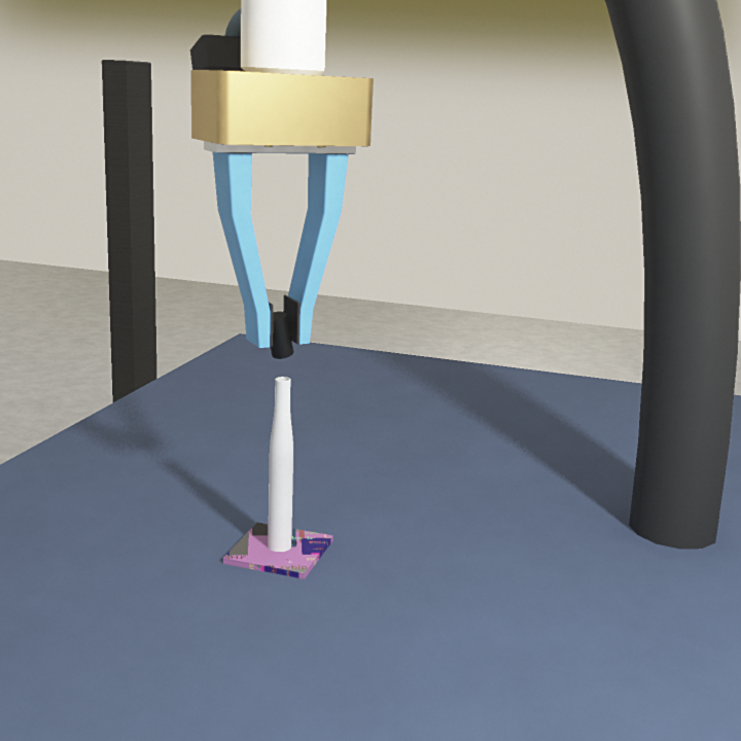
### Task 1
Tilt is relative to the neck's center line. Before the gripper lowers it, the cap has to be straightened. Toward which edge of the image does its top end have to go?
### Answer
Right
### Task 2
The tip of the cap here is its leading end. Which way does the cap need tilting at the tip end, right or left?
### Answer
Left
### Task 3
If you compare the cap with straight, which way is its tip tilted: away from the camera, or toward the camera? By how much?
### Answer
Away from the camera, 9.4 degrees
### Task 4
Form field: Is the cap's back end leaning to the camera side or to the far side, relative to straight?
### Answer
The back end leans 9.4° to the camera side.
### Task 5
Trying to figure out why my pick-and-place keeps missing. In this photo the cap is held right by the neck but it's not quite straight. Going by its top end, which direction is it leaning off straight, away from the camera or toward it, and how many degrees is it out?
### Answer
Toward the camera, 9.4°
